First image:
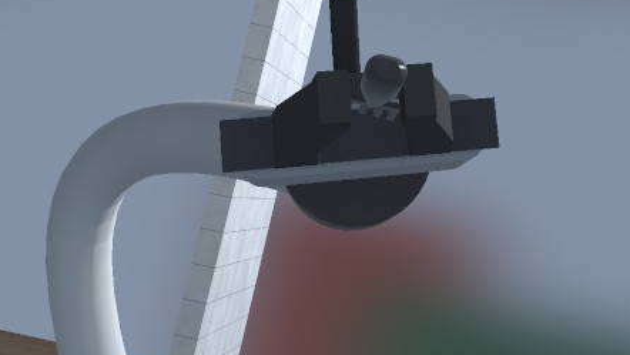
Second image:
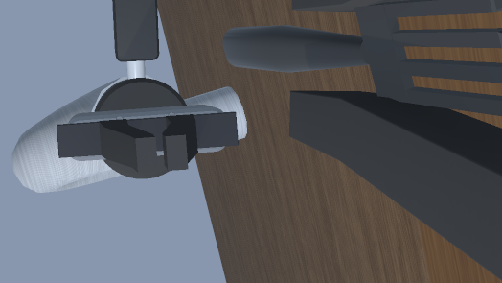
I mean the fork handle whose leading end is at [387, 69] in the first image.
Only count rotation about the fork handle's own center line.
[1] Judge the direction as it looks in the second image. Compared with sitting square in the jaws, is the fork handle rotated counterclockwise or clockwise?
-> Counterclockwise
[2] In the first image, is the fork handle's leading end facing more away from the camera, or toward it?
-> Toward
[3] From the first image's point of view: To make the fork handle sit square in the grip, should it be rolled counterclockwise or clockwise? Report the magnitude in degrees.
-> 17° counterclockwise
